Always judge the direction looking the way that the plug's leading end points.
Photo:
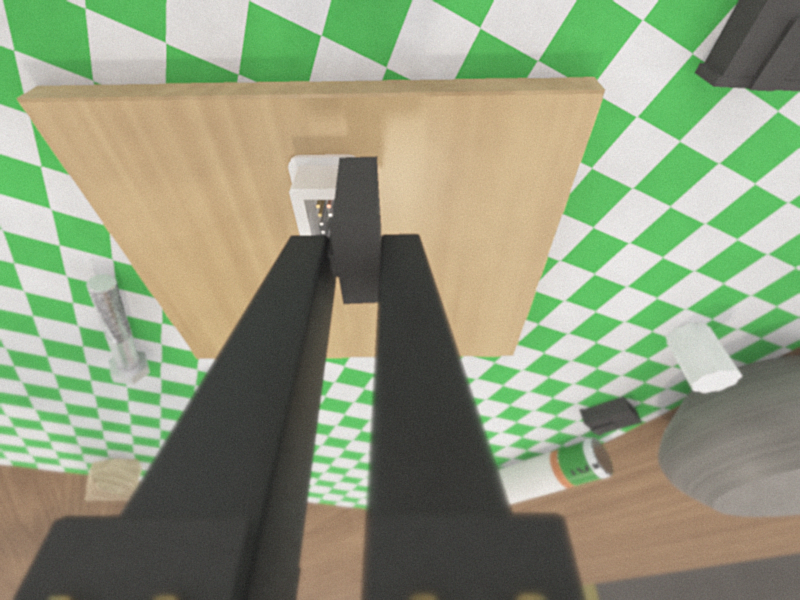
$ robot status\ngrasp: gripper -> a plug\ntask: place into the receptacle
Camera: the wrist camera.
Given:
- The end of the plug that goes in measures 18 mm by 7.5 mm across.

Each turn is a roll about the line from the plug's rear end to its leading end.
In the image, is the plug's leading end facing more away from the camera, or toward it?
away
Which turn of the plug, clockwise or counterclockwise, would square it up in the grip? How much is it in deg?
0.0°
